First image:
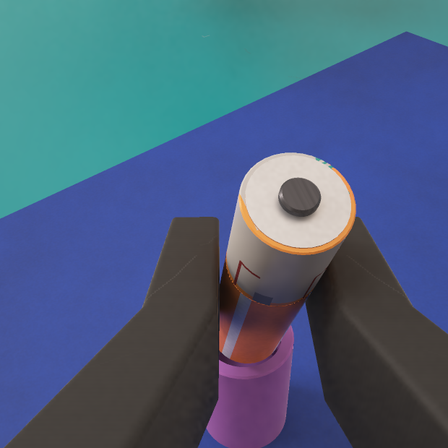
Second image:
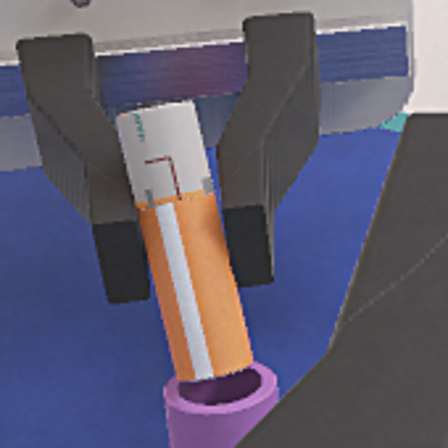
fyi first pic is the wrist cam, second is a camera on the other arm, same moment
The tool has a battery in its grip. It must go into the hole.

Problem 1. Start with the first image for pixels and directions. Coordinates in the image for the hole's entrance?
(243, 335)

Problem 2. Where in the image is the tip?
(245, 329)

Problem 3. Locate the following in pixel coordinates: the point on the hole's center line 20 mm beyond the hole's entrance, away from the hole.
(243, 268)

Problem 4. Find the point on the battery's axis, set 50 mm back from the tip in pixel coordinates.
(298, 199)

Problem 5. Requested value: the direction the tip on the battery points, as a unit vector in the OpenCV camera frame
[-0.08, 0.40, 0.91]

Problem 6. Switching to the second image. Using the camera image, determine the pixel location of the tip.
(216, 372)

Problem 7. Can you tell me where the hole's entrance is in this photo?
(220, 384)

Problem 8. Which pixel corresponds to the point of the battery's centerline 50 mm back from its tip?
(153, 108)

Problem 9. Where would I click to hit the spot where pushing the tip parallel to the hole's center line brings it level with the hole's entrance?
(217, 383)

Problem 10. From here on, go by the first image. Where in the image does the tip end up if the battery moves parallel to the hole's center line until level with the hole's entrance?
(245, 336)

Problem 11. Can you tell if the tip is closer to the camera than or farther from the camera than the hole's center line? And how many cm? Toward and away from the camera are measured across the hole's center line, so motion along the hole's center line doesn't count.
closer, 0.05 cm

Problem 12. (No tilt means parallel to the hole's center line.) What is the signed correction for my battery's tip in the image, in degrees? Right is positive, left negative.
7°

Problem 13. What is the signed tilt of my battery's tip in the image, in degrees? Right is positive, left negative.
-7°

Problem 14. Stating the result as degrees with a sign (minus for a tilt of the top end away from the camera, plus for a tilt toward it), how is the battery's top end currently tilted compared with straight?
+19°

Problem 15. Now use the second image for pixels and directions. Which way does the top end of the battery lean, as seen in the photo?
Left

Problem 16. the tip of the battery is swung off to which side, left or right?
right

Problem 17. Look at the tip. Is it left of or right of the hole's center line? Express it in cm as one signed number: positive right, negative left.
-0.05
